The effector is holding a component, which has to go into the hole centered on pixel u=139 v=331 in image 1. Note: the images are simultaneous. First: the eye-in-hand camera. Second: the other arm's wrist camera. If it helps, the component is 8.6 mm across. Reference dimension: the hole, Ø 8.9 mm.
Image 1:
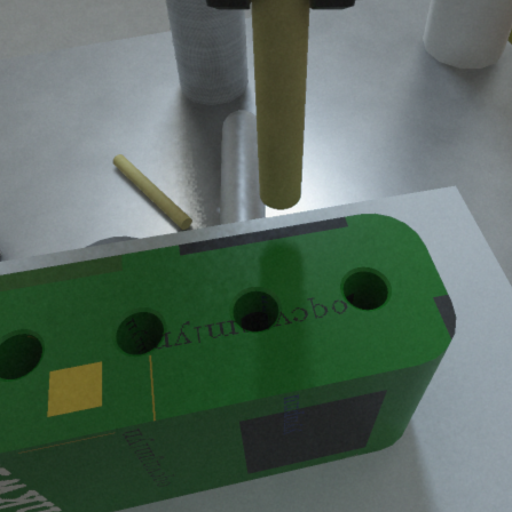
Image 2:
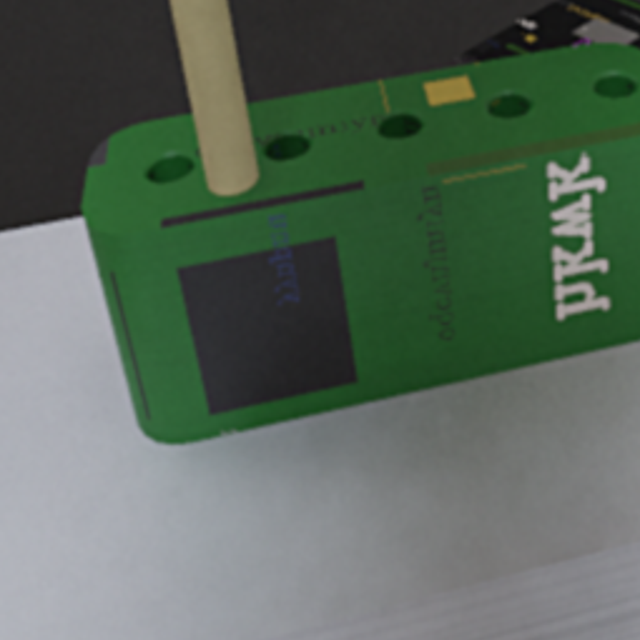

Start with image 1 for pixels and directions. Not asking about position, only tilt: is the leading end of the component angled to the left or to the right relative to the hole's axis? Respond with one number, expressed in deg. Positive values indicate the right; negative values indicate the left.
0

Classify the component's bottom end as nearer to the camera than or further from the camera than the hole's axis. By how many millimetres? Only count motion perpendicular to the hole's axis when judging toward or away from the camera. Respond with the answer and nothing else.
Further, 20 mm

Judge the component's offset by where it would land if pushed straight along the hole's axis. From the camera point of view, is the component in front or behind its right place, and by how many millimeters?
Behind, 20 mm

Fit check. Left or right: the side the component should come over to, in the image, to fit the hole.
Left

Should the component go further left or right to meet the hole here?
left
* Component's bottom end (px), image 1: [280, 194]
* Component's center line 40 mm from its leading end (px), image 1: [280, 21]
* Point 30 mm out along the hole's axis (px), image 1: [99, 236]
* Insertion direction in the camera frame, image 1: [0.00, 0.64, 0.77]
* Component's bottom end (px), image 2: [233, 179]
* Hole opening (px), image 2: [400, 124]
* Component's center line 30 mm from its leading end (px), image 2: [204, 30]
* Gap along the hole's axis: 9 mm
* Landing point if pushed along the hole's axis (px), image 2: [241, 219]
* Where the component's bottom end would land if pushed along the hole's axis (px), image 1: [280, 220]

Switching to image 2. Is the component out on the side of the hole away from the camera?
No
